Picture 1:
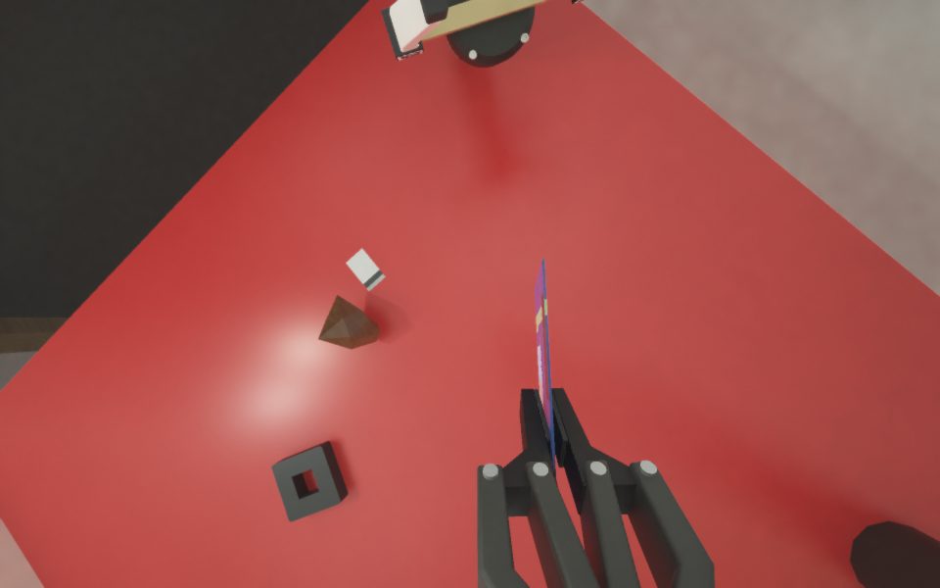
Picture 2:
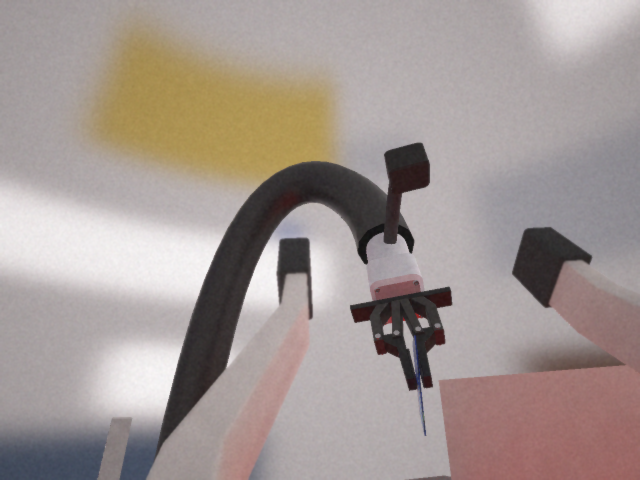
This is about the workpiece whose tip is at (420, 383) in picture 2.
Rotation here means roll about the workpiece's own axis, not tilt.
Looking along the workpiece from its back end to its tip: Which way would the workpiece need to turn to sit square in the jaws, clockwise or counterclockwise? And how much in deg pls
clockwise, 8 degrees
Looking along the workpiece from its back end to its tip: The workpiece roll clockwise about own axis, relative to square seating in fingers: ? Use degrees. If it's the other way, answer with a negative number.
-8
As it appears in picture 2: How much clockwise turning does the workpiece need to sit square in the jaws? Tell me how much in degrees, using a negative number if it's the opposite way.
-8
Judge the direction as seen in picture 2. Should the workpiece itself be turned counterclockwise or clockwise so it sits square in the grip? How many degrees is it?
counterclockwise, 8 degrees
